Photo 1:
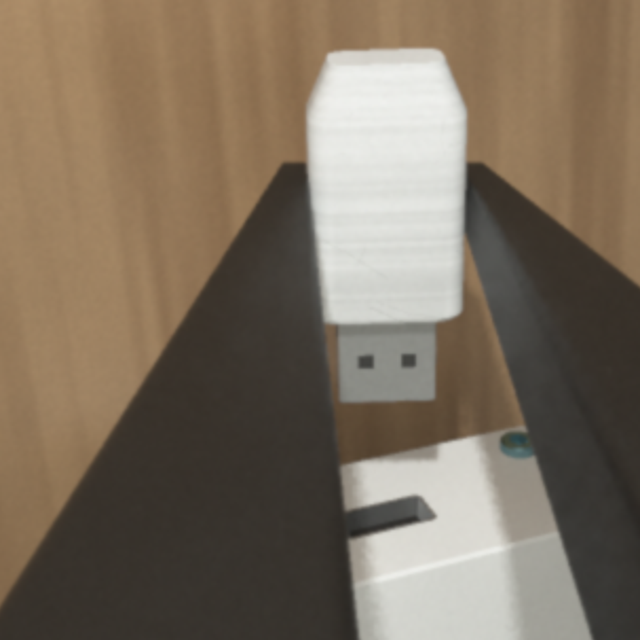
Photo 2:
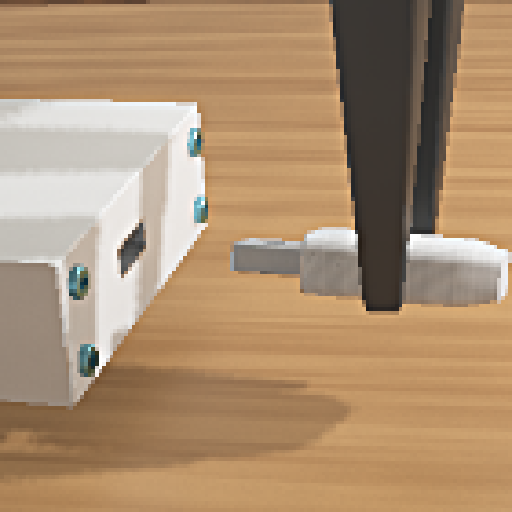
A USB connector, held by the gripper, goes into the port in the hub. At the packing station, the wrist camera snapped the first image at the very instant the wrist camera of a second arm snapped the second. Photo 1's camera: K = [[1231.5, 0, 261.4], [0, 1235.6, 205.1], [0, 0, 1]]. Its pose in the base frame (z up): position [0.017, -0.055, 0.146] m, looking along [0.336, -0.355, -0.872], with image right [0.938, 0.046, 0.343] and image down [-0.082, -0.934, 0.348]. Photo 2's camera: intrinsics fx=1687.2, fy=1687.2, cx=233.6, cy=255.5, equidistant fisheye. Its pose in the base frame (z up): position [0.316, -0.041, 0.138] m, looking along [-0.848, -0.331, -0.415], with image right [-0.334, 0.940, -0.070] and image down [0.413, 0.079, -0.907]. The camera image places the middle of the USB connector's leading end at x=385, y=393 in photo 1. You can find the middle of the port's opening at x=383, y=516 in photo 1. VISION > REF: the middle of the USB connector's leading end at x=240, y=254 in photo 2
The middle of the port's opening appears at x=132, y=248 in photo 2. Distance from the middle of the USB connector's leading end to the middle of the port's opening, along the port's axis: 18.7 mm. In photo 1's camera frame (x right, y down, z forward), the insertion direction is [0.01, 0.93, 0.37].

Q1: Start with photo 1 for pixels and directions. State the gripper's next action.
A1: Turn the USB connector 20° counterclockwise, as seen from its rear end. Then guide it straight in.
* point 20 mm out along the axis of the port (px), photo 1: x=387, y=384
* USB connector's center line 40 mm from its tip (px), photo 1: x=385, y=84
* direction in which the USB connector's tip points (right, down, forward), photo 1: [0.04, 0.94, 0.35]
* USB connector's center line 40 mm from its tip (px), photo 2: x=484, y=274
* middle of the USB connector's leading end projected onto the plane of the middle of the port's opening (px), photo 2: x=132, y=247
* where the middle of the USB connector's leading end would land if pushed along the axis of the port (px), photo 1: x=381, y=517
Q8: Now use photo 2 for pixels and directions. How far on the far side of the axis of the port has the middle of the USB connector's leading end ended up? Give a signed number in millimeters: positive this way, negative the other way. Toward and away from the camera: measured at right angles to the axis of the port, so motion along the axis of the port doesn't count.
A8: 0.3
